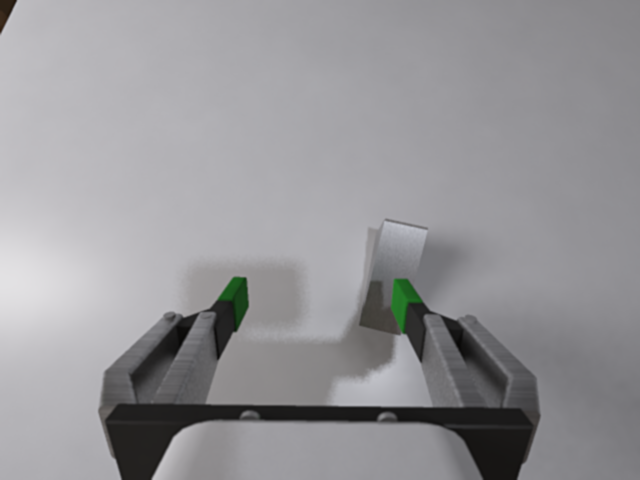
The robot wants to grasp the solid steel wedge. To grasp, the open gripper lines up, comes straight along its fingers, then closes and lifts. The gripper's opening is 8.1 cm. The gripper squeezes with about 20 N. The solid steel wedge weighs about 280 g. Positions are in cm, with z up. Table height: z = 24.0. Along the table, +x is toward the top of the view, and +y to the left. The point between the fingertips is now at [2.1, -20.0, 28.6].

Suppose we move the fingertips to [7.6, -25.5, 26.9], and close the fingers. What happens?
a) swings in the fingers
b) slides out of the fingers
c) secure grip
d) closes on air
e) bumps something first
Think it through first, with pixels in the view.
Open fingertips: [341, 214] and [461, 215]
Their height above the table: 2.9 cm
Way in: clear.
The fingers overlap it by 0.8 cm from their tips.
Width at the pads: 2.9 cm
Once gripped, the pads press on it about 5° from head-on.
Weight: about 280 g
Center of mass: [392, 266]
The pads can hold that.
Answer: c
